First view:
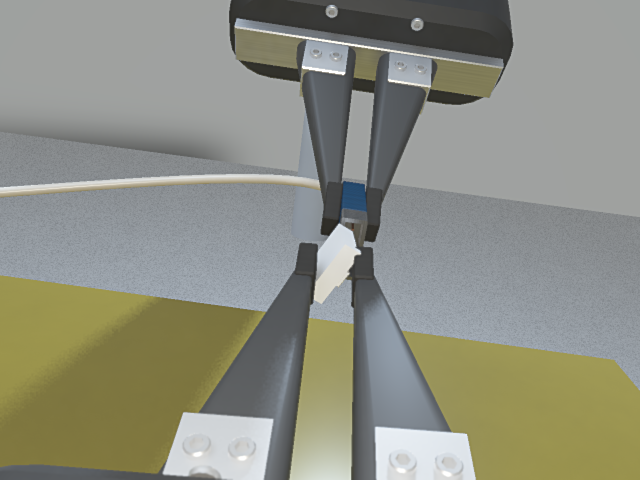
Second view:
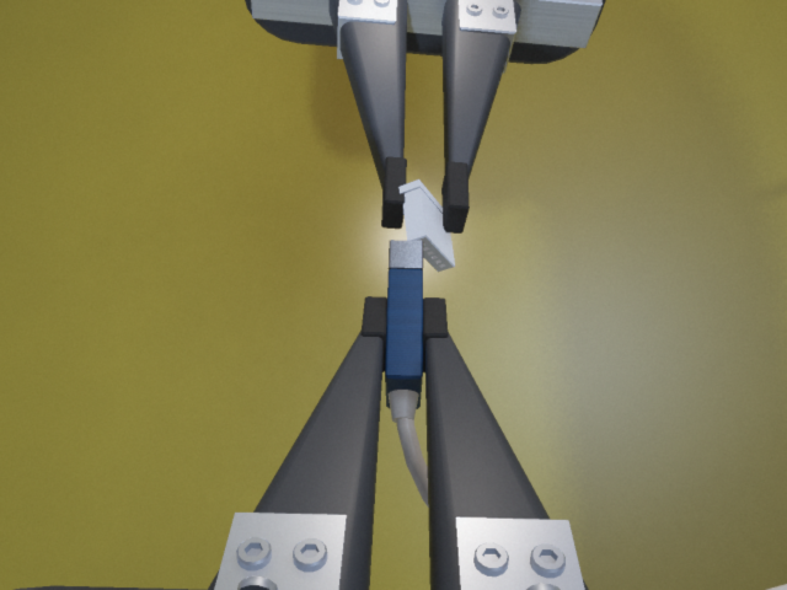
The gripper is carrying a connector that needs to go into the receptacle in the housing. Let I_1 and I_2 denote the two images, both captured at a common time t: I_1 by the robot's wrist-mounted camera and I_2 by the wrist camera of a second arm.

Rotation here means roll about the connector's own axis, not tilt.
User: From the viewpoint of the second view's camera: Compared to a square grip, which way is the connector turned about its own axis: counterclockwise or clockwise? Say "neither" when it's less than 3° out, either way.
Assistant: counterclockwise
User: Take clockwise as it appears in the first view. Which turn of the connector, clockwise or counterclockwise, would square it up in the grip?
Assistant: counterclockwise
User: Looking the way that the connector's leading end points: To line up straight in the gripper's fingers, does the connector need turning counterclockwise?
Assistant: yes
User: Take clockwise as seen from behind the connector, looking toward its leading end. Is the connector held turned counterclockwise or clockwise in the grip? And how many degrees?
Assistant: clockwise, 32°
